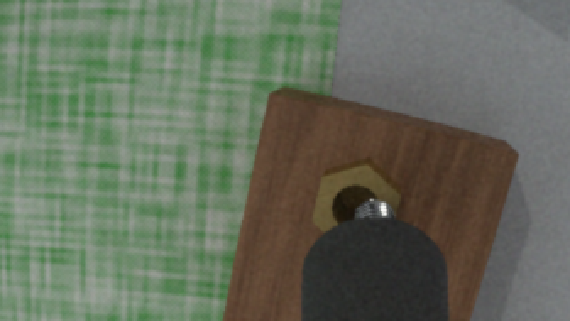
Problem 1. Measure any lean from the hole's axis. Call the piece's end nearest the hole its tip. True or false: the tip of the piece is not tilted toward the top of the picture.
False
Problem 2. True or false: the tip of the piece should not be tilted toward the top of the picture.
True
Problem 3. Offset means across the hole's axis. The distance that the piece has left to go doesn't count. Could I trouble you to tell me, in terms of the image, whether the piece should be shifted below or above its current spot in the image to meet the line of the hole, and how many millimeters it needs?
Above, 1.2 mm
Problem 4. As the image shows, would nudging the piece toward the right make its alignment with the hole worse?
Yes
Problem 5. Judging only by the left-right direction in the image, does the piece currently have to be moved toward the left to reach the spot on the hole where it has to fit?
Yes
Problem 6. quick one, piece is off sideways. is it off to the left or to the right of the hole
to the right
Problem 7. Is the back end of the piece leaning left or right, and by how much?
Right, 2°
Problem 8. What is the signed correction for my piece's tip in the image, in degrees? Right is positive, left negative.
2°
